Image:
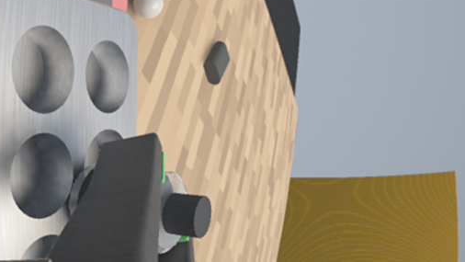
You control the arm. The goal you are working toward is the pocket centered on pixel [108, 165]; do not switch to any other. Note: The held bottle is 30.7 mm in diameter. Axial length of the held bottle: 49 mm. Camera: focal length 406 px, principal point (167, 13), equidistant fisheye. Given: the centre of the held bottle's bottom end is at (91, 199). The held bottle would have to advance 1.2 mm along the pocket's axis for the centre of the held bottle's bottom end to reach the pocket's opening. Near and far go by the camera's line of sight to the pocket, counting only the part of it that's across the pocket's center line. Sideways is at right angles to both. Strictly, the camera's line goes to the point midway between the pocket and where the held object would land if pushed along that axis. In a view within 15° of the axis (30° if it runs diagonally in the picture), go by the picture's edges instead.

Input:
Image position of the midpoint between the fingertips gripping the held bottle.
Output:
(149, 189)

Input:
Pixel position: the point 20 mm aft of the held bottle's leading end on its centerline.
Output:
(133, 207)

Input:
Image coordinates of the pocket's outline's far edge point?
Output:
(128, 169)

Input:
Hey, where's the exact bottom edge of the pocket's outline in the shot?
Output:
(102, 201)

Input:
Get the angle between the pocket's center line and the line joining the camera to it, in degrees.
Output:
53.9

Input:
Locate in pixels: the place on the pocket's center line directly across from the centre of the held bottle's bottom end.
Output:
(110, 165)

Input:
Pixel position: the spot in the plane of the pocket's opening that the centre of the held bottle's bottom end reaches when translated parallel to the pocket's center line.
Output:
(89, 198)

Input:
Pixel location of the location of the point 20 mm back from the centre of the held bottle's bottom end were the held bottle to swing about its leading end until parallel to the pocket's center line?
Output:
(133, 207)

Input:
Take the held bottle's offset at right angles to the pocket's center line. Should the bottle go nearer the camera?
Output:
No

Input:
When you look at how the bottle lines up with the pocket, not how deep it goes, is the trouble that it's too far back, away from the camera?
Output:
No

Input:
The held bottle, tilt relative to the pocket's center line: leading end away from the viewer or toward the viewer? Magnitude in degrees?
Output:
0.0°

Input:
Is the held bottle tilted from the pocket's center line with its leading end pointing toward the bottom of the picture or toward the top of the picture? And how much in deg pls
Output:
0.0°
